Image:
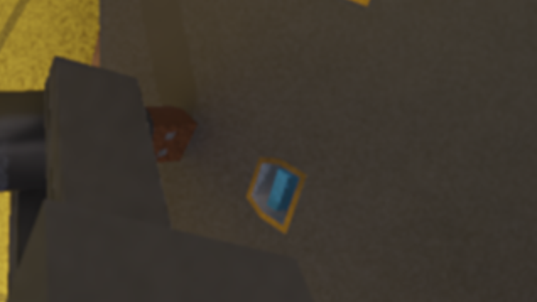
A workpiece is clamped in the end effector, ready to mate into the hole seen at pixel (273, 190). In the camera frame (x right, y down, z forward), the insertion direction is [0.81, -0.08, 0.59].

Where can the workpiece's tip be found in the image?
(177, 130)

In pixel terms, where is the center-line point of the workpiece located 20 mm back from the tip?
(88, 136)

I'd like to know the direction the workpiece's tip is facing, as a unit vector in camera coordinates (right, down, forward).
[0.79, -0.10, 0.61]

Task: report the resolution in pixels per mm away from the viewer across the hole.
4.8

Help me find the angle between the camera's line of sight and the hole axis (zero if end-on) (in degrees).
42

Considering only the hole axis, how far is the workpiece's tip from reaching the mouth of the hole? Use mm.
1.2 mm

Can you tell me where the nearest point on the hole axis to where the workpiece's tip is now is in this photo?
(268, 191)

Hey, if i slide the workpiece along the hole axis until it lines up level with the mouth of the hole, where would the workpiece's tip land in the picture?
(182, 130)

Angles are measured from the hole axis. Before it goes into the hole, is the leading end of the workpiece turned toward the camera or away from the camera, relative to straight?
away

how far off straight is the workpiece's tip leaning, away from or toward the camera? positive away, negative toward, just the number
+2°

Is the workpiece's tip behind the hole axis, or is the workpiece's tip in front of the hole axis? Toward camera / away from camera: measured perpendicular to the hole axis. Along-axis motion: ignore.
behind

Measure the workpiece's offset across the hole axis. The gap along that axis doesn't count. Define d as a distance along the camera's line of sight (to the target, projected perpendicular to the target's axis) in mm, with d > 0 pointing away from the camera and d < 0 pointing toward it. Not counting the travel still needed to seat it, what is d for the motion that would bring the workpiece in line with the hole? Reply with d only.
-20.2

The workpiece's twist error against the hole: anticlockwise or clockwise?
The twist error is clockwise.

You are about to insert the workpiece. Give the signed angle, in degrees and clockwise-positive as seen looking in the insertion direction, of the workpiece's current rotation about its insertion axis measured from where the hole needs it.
+12°

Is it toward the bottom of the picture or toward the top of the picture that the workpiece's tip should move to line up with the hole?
down

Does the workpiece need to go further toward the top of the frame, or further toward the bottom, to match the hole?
Further toward the bottom

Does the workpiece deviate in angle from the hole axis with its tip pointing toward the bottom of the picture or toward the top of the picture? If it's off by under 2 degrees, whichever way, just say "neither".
neither

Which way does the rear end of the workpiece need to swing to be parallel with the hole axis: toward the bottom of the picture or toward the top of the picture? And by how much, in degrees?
1 degree up
